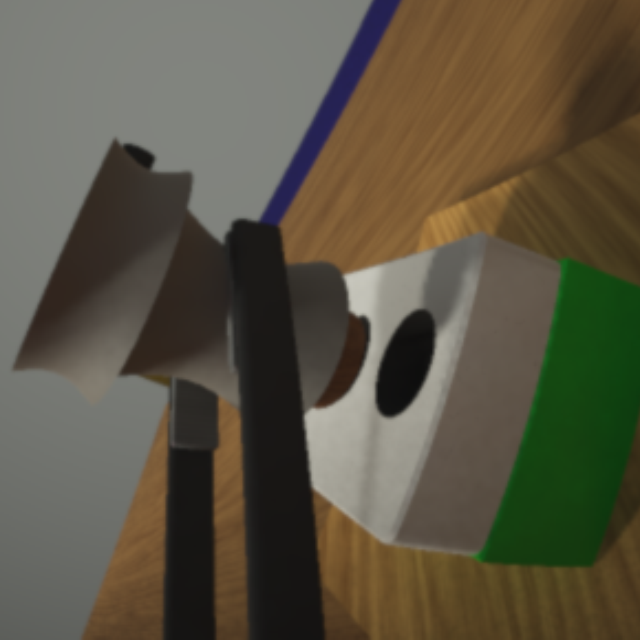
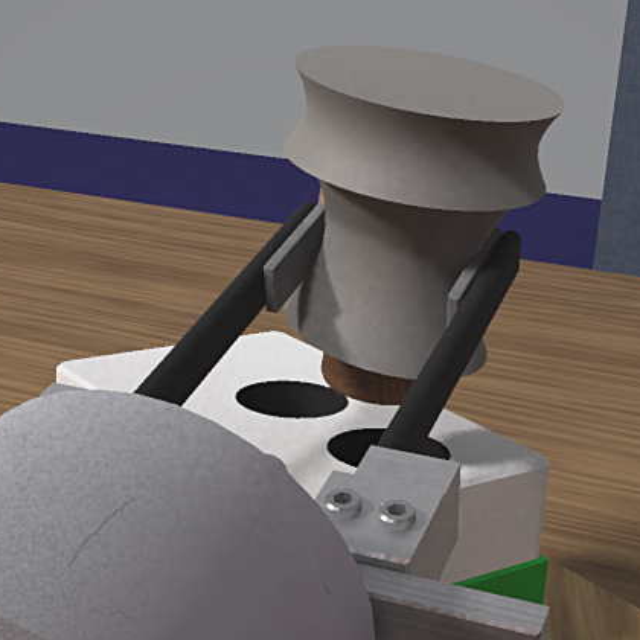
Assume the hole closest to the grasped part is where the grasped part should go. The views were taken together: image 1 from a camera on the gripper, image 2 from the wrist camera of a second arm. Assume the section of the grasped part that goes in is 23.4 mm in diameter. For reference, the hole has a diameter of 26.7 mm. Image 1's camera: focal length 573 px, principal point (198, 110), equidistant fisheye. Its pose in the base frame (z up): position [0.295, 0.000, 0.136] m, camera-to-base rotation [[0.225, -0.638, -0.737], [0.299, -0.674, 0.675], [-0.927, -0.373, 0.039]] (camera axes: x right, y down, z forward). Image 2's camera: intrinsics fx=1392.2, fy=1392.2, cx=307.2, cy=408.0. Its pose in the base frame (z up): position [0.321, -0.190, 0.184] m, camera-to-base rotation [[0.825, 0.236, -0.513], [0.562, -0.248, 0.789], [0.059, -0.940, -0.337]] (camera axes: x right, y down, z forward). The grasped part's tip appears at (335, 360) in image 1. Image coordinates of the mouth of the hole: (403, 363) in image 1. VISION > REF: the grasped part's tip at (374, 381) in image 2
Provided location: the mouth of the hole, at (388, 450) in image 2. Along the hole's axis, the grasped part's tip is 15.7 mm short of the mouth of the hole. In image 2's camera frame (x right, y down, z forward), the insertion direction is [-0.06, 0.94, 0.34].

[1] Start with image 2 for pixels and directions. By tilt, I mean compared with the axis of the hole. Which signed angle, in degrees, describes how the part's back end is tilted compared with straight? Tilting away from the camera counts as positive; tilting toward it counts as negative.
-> -7°

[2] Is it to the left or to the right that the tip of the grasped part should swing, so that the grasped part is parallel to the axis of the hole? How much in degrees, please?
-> 5° right

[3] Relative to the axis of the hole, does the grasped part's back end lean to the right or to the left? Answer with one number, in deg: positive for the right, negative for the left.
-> 5

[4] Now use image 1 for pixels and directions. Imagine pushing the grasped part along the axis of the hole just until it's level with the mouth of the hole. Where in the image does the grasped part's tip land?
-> (395, 379)

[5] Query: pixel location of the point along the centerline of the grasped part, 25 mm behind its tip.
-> (235, 325)

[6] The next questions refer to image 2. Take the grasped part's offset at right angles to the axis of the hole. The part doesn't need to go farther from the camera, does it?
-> Yes, it does.

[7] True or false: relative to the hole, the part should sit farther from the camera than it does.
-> True

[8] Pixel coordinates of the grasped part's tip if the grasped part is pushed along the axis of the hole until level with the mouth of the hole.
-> (369, 450)

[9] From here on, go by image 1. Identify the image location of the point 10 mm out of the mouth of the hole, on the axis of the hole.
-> (366, 351)

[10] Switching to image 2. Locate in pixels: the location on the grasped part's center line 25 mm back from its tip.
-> (395, 270)
